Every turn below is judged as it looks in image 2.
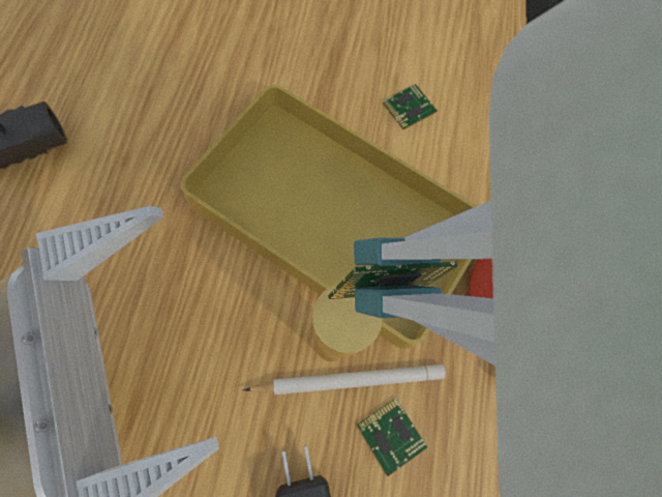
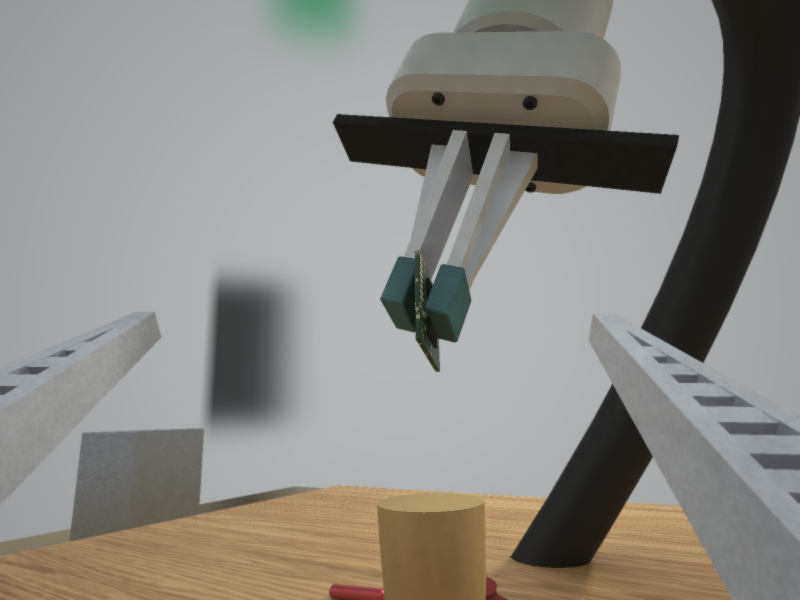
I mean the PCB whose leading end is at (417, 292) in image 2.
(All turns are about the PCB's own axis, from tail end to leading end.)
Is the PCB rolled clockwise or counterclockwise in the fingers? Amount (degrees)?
counterclockwise, 20°

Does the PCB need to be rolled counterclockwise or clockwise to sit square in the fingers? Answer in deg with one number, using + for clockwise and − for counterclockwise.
20
